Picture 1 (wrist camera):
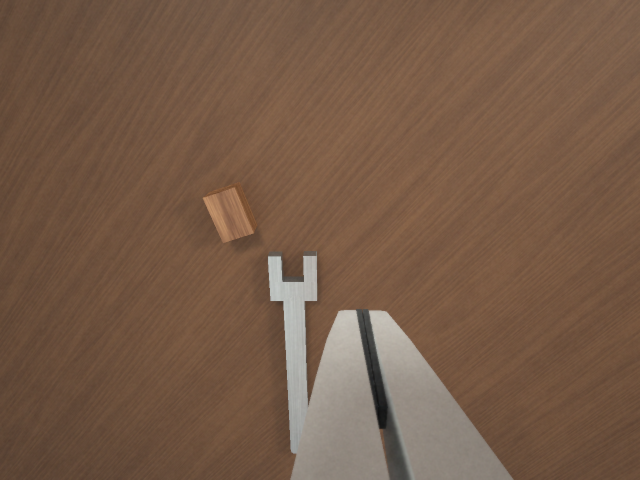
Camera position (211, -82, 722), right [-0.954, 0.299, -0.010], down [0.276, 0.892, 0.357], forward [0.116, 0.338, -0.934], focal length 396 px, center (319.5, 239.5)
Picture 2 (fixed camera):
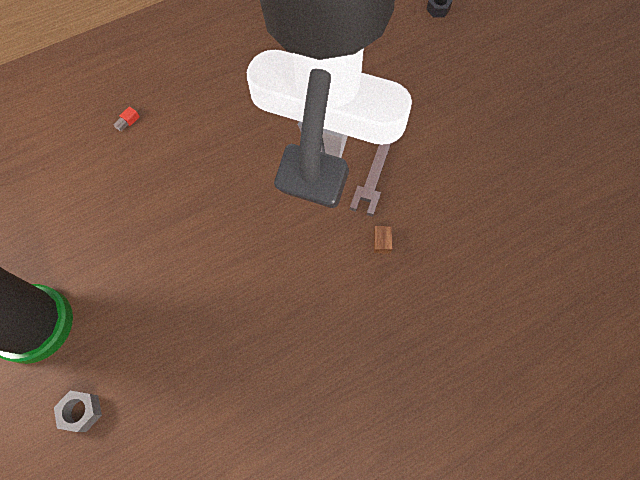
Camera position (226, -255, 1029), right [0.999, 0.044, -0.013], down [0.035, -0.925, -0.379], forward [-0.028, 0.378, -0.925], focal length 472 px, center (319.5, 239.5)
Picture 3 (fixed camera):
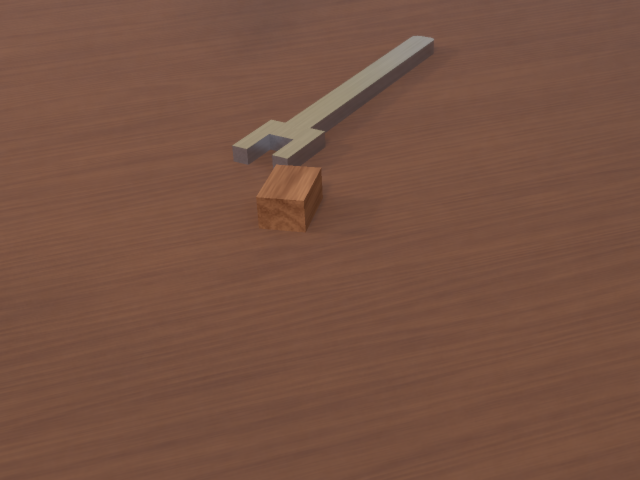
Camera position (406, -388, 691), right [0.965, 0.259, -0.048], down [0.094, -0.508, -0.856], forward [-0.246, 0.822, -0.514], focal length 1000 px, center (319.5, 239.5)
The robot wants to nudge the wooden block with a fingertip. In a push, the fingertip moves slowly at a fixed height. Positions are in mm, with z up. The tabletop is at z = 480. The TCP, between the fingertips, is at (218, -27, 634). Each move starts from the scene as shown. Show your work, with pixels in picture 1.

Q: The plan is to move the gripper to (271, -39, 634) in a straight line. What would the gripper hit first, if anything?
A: Path of the gripper's tip: (361, 317) to (152, 331)
Height above the table: 154 mm to 154 mm
Nothing is in the way.
Answer: Nothing

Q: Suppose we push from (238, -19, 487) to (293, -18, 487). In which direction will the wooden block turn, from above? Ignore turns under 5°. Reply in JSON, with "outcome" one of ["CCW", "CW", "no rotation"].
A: Center of mass: (231, 212)
Path: (311, 206) to (229, 232)
Looking along the push, its line passes 12 mm left of the center of mass.
Pushing on the left turns it clockwise.
Answer: {"outcome": "CW"}

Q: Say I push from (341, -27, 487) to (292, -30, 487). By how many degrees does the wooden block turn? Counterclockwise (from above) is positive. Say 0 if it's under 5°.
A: Center of mass: (231, 212)
Path: (155, 240) to (223, 214)
The line of the push goes through the center of mass.
That leaves almost no lever to turn it.
Answer: 0
